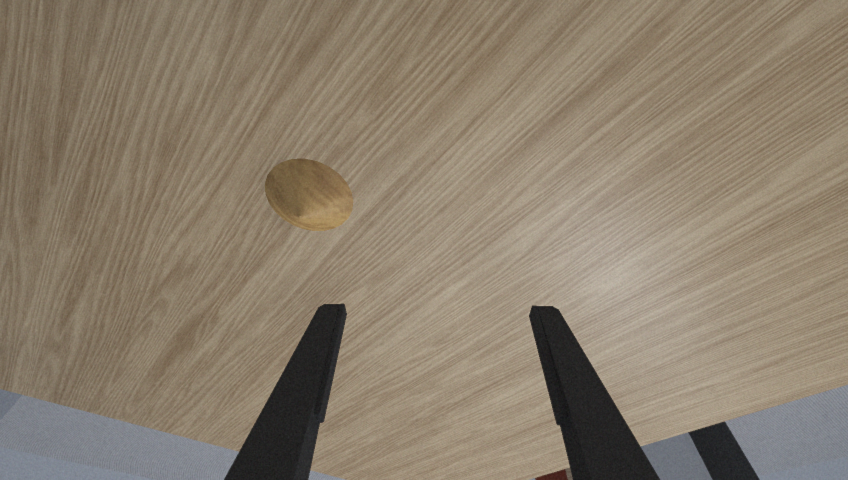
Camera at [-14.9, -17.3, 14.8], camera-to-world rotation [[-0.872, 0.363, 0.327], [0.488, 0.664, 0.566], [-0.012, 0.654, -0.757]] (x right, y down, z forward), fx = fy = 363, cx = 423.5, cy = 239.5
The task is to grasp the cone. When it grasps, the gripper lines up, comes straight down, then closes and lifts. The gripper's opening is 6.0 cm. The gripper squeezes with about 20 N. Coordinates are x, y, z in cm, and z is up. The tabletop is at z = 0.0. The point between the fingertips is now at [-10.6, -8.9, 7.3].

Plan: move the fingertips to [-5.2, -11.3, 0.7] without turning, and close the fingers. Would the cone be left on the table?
Yes

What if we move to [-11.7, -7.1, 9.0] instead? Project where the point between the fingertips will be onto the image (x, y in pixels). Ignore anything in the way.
[497, 374]

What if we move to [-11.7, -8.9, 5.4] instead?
[464, 257]

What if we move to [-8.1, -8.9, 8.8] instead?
[368, 371]

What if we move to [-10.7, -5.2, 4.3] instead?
[476, 300]
